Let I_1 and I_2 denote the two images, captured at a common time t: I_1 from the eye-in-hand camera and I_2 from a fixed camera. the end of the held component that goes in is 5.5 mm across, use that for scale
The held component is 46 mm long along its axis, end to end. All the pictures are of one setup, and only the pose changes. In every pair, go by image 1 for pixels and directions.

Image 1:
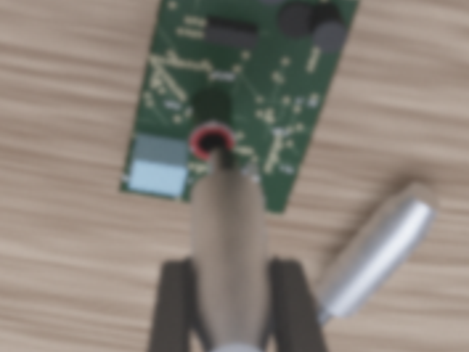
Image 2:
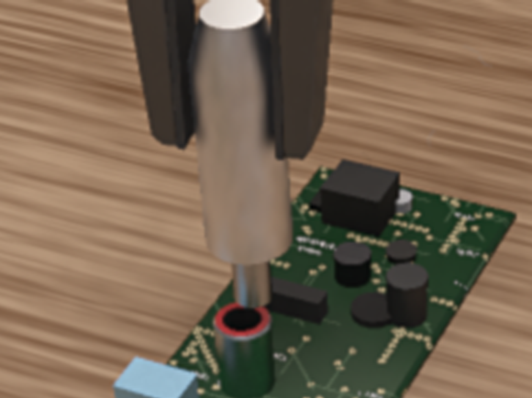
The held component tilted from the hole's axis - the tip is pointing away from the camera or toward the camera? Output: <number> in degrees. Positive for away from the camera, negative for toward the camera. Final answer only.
0
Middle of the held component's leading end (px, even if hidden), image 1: [224, 156]
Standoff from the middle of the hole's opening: 3.8 mm

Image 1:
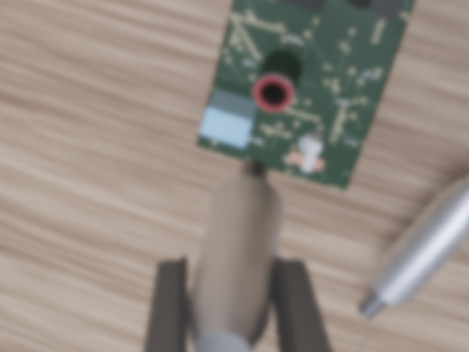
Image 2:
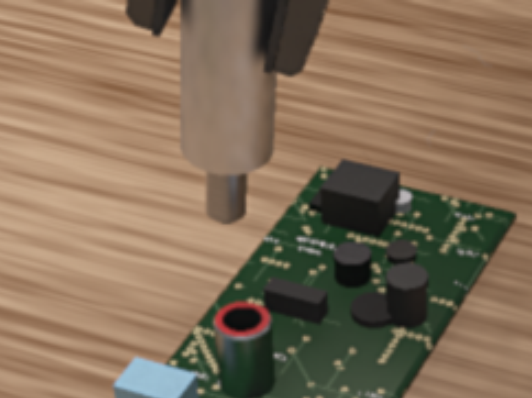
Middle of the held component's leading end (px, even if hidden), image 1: [253, 169]
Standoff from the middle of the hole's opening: 21.2 mm

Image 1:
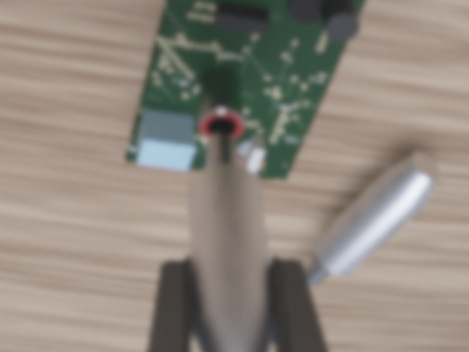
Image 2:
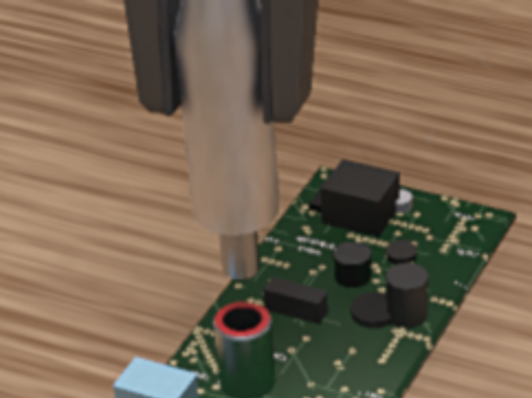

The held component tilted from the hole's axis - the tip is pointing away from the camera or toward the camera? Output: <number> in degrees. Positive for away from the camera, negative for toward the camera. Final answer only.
0
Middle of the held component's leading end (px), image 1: [221, 140]
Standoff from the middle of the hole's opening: 6.2 mm

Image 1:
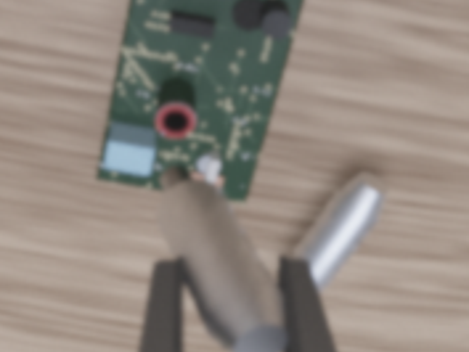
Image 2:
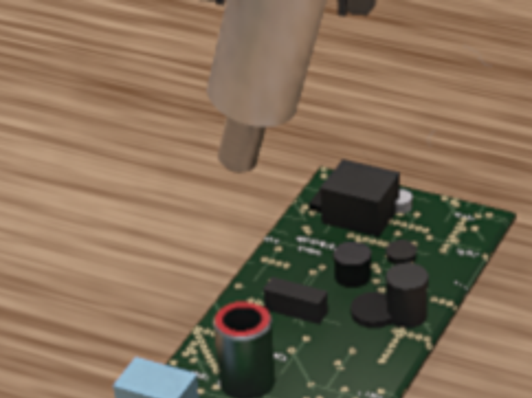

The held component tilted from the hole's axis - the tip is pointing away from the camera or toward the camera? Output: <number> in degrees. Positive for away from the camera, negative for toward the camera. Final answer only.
1
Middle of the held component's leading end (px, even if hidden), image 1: [174, 175]
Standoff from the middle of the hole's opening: 24.6 mm
